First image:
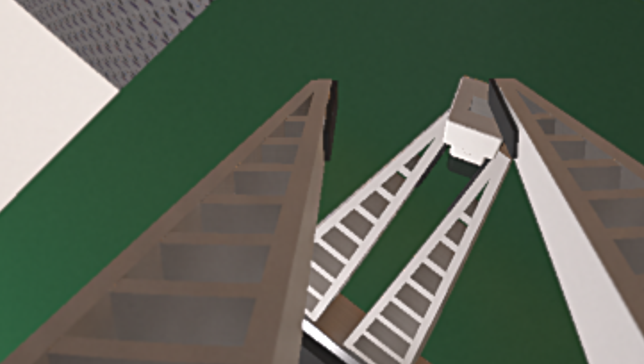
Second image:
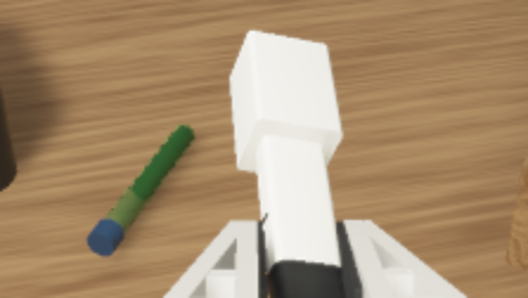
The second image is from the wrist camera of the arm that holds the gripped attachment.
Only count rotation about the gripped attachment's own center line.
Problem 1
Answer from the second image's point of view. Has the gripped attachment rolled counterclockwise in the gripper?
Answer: no
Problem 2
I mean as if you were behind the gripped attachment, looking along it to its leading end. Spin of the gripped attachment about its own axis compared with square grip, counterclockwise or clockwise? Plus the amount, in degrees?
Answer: clockwise, 17 degrees
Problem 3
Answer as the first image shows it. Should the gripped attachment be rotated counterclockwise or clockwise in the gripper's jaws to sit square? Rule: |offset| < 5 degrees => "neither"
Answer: clockwise
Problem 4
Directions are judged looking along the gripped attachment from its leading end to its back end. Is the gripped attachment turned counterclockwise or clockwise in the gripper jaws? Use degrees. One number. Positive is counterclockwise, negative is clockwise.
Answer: +17
